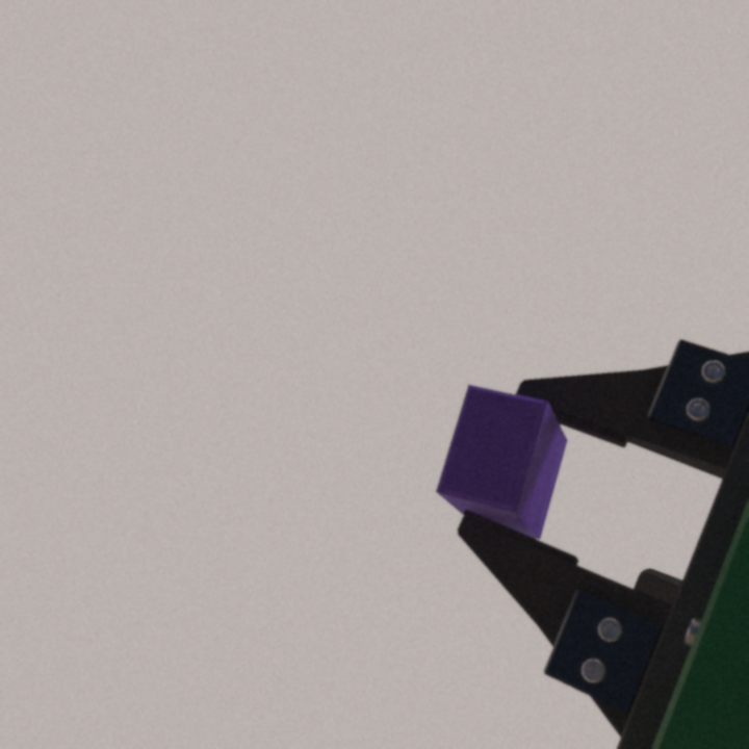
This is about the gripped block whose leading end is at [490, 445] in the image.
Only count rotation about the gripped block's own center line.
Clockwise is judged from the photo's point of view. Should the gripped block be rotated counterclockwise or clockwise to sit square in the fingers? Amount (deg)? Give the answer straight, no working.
clockwise, 8 degrees
